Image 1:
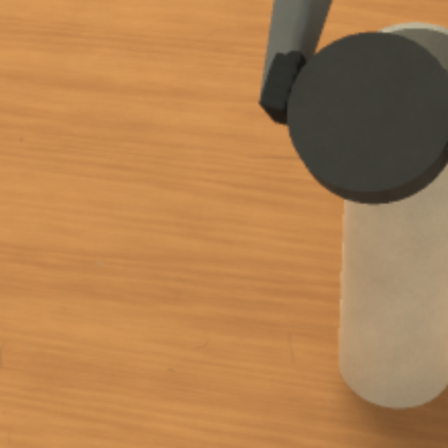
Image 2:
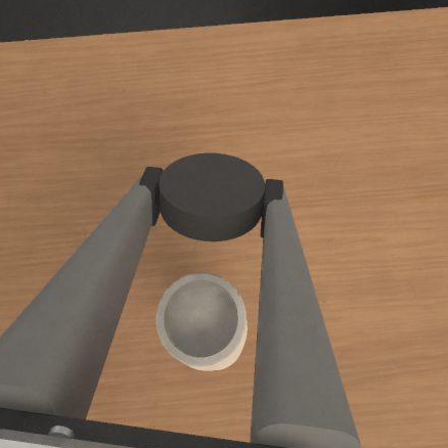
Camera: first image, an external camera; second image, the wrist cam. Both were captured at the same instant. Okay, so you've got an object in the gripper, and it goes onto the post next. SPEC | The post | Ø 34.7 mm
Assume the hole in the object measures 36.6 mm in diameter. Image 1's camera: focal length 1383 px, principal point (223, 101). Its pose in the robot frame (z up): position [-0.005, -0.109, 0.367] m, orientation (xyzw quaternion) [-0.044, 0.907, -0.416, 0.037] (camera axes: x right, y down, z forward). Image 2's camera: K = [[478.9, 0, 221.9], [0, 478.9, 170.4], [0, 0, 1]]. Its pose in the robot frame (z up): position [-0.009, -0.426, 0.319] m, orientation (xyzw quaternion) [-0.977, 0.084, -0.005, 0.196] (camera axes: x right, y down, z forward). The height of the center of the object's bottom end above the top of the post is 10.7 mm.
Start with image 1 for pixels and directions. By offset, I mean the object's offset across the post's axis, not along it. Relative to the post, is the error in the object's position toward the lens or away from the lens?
Toward the lens

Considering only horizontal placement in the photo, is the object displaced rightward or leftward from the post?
It's displaced leftward.

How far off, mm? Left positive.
9.8 mm

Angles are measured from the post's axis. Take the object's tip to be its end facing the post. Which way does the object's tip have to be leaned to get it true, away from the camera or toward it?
Toward

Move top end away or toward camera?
away

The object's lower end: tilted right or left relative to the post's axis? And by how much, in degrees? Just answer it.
Right, 8°

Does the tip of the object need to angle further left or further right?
Further left
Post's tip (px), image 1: (419, 59)
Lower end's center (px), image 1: (376, 125)
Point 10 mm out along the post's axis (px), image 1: (421, 30)
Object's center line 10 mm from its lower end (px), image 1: (370, 112)
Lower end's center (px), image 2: (211, 206)
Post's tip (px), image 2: (201, 317)
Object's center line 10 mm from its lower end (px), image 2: (212, 186)
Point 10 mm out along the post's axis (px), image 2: (199, 314)
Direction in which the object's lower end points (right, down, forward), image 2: [-0.04, 0.81, 0.58]
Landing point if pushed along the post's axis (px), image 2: (212, 214)
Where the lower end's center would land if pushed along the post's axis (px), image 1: (374, 157)
